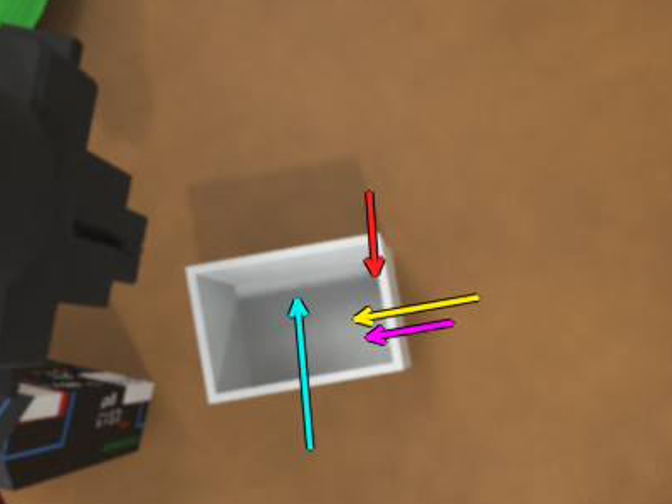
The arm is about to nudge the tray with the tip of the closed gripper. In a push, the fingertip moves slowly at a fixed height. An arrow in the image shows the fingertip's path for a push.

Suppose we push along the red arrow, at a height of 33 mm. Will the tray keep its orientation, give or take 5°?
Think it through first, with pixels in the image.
The push goes from (369, 193) to (375, 273).
In the image, it goes mostly down.
The center of mass is at (310, 321). Projected to the push's height, it's at (306, 320).
The push's line passes right of the center of mass.
Pushing down, right of the center of mass, turns it clockwise.
Answer: No
